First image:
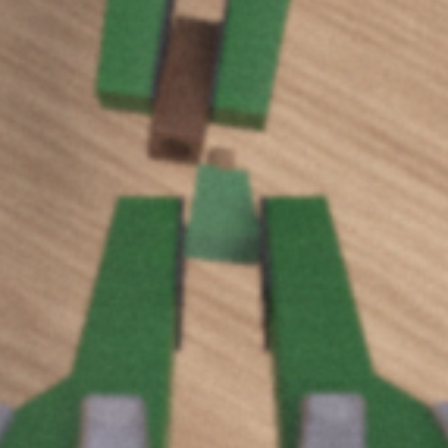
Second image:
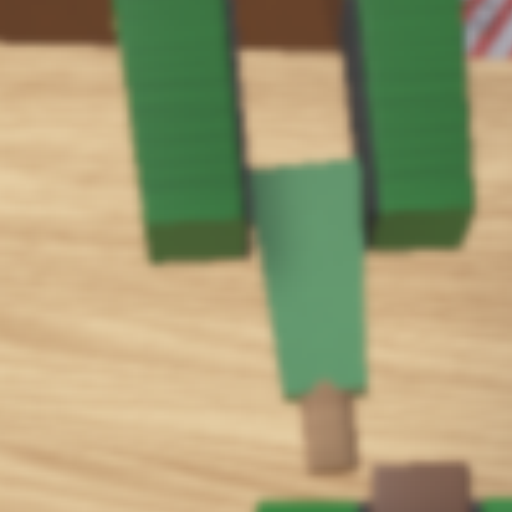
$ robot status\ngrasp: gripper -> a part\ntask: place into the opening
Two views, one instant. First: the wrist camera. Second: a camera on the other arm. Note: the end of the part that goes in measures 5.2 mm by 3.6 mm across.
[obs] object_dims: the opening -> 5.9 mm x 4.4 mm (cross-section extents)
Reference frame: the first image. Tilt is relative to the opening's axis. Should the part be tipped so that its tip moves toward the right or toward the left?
Its tip should move toward the right.
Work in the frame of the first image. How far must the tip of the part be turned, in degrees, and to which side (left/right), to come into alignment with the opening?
3.9 degrees, right
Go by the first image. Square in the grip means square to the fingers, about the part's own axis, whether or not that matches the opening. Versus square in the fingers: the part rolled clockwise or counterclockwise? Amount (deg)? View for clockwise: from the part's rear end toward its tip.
Unclear from this view: somewhere between 12.0 degrees clockwise and 23.0 degrees counterclockwise. I'd look again from closer, or from another side.
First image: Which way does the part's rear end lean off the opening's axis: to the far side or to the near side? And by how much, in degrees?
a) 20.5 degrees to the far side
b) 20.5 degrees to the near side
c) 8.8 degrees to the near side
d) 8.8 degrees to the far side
b
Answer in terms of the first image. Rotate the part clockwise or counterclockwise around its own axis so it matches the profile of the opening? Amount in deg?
Can't tell exactly from this view: probably between 20.0 degrees clockwise and 15.0 degrees counterclockwise. A closer look or another angle would help.
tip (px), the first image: (221, 156)
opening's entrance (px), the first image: (174, 148)
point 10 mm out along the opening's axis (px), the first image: (165, 192)
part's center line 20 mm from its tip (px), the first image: (221, 214)
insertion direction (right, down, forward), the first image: [0.11, -0.77, 0.62]
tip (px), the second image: (333, 471)
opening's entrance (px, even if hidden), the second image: (420, 482)
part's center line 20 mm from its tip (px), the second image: (314, 271)
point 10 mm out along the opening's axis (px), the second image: (419, 397)
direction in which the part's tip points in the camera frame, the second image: [0.11, 0.98, -0.16]
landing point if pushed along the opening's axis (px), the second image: (333, 479)
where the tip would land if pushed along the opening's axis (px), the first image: (222, 153)
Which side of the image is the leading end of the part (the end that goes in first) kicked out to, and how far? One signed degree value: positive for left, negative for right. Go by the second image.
-6.0°
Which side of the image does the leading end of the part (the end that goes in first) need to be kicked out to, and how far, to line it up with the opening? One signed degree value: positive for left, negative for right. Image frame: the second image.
6.0°
